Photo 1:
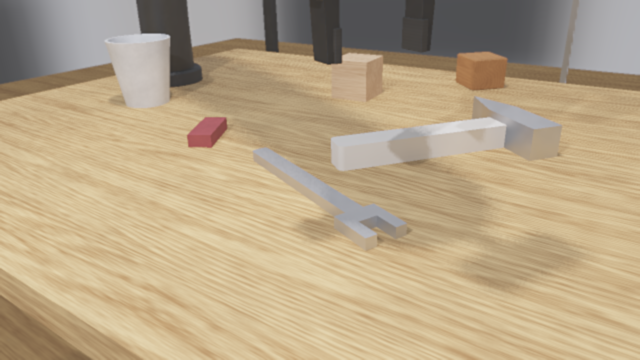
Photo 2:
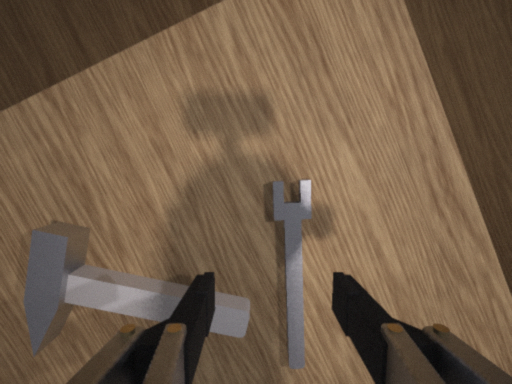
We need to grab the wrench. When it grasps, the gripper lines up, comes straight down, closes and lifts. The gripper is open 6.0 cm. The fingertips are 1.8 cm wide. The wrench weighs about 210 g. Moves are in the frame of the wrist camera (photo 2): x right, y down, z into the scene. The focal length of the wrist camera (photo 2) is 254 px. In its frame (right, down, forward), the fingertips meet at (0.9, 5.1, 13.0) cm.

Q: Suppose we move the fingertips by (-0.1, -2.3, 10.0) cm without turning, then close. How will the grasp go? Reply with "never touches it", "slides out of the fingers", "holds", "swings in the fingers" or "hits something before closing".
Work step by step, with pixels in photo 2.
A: Open fingertips: (231, 222) and (297, 222)
Their height above the table: 0.5 cm
Way in: a finger hits the wrench at (304, 212).
Answer: hits something before closing

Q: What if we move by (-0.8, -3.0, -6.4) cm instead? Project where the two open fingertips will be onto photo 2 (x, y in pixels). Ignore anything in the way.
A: (142, 271) and (374, 271)

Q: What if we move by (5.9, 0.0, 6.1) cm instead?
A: (306, 259) and (386, 259)

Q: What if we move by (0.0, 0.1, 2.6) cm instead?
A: (221, 275) and (319, 275)

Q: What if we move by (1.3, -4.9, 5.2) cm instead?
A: (245, 194) and (328, 194)
